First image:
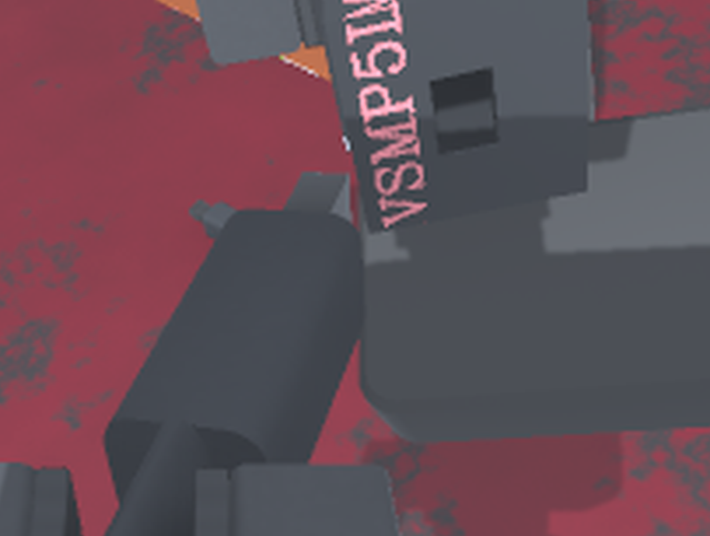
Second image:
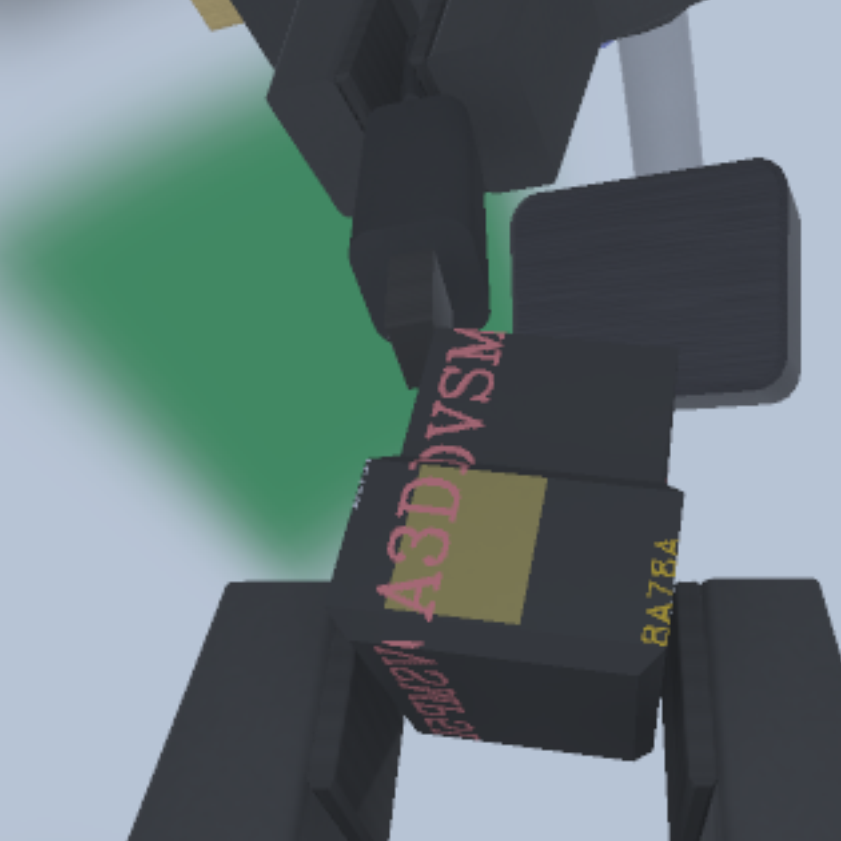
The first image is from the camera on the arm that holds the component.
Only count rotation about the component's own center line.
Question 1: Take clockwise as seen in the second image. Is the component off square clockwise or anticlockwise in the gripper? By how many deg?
Clockwise, 7°

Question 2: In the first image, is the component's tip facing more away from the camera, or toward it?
Away

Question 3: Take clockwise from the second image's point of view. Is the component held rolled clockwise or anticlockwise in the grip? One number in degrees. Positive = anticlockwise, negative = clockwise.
-7
